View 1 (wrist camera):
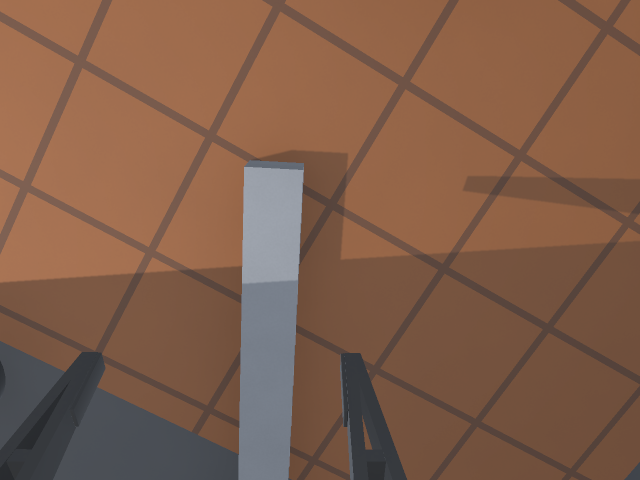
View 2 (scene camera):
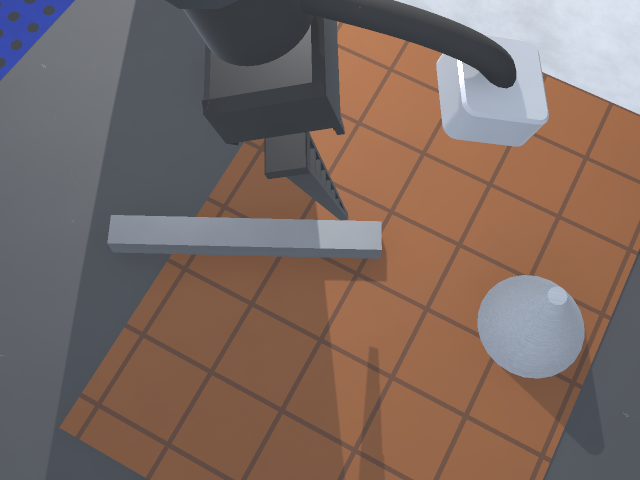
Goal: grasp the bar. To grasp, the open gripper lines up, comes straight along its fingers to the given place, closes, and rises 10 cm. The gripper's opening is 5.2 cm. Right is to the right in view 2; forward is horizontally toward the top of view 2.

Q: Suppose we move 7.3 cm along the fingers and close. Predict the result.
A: The fingers miss it, and close on air.
